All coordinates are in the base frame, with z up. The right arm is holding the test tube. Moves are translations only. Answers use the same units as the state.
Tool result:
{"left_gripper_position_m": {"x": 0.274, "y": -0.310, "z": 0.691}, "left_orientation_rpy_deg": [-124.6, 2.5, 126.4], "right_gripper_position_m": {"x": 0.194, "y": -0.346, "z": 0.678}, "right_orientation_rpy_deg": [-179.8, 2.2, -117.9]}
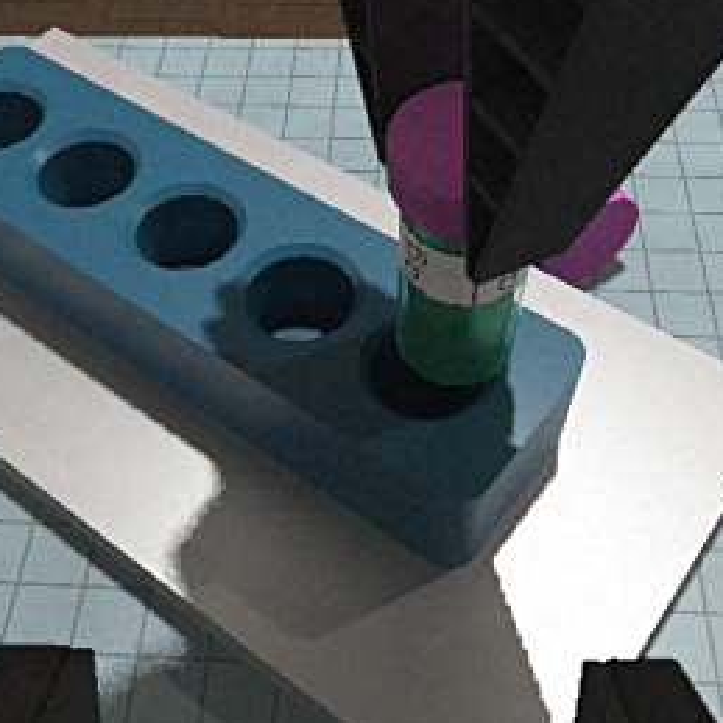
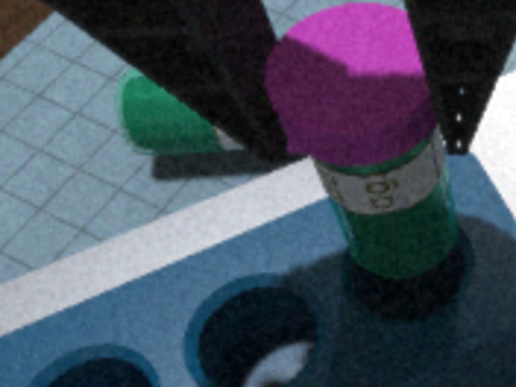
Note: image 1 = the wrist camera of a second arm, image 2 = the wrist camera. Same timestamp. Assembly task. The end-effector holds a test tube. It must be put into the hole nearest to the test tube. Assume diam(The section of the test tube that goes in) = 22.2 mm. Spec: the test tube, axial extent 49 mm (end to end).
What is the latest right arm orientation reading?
[-179.8, 2.2, -117.9]
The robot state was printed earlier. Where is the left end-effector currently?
{"x": 0.274, "y": -0.310, "z": 0.691}
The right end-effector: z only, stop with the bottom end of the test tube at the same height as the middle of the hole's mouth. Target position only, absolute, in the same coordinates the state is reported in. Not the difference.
{"x": 0.194, "y": -0.346, "z": 0.675}
